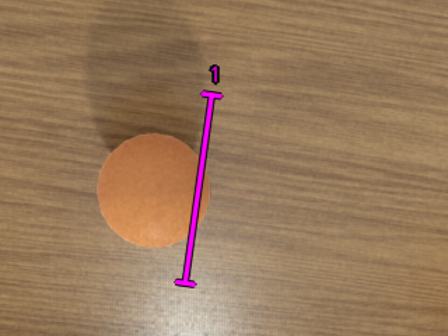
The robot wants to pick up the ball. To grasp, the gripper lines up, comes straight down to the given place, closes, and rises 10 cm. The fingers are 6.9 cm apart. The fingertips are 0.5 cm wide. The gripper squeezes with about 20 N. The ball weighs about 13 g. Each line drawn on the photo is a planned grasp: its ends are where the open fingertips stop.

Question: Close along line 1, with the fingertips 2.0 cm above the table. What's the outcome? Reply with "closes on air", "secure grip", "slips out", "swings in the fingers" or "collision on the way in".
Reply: slips out
